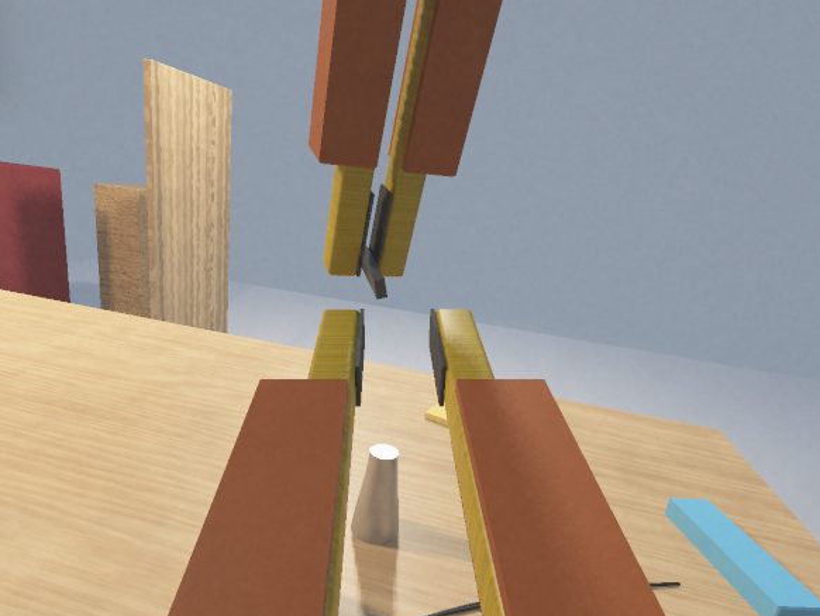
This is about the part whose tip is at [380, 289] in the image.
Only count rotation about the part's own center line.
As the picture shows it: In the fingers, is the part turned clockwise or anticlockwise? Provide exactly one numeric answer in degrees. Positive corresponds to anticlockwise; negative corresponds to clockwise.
18

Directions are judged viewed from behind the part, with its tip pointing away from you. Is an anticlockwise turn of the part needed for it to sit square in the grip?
Yes
